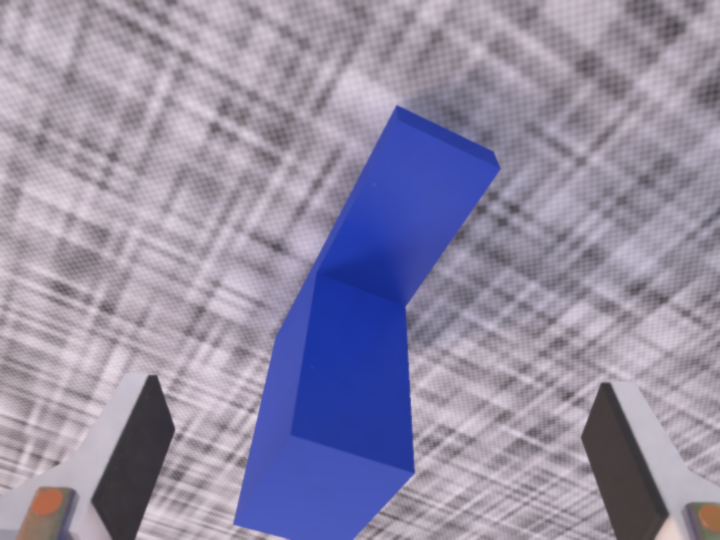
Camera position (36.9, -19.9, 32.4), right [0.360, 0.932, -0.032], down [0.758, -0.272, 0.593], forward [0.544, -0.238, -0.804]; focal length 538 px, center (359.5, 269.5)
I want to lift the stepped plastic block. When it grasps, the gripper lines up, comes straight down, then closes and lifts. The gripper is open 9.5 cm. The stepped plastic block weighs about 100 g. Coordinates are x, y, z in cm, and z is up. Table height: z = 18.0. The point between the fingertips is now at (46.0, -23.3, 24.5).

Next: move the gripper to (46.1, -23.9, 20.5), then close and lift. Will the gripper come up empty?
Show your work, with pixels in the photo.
Open fingertips: (195, 302) and (525, 306)
Their height above the table: 2.5 cm
Way in: clear.
The fingers overlap it by 4.5 cm from their tips.
They meet a corner or a slope.
That's too steep for friction to hold.
Answer: Yes

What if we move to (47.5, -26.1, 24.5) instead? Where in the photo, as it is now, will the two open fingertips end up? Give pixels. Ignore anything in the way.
(106, 462) and (480, 470)

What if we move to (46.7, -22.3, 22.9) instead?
(236, 361) and (615, 367)

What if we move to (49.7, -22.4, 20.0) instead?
(298, 359) and (591, 364)

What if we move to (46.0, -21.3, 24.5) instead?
(245, 382) and (687, 390)
